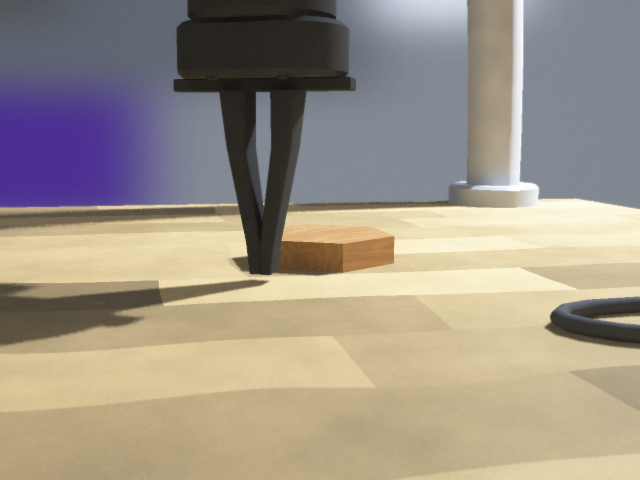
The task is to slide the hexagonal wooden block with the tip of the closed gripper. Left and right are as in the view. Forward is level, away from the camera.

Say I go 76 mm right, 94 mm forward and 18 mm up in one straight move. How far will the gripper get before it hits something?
About 30 mm
